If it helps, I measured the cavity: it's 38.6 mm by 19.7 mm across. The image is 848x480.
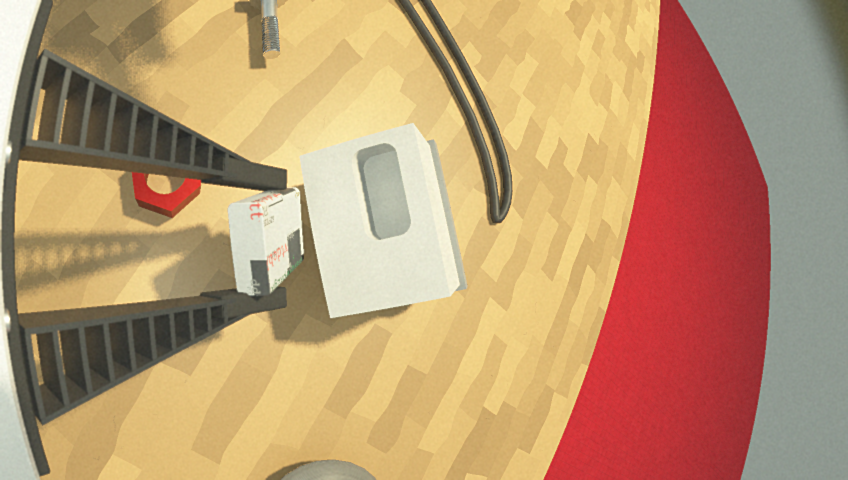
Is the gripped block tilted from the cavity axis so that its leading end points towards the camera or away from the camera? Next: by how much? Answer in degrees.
away, 11 deg

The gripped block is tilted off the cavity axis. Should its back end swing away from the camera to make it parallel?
yes

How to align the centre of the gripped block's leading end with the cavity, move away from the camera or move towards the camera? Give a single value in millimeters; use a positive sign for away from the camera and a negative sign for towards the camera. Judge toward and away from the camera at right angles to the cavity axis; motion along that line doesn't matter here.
-36

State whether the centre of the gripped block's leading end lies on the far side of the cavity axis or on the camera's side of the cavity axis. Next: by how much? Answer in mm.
far side, 36 mm

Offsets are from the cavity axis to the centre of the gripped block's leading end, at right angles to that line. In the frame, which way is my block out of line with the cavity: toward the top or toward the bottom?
bottom

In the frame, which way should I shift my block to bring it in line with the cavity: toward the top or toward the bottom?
top

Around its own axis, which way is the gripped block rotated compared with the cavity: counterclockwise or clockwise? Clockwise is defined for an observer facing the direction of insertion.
clockwise

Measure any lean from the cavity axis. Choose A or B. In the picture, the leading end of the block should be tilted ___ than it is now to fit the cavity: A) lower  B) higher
A
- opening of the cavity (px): (380, 191)
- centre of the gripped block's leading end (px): (287, 225)
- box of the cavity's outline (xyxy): [349, 140, 413, 242]
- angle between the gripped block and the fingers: 26 deg
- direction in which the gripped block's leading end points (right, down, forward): [0.02, -0.25, 0.97]
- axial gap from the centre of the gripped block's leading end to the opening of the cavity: 7 mm
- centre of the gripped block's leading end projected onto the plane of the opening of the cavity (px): (294, 225)
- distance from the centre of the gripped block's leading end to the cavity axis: 41 mm
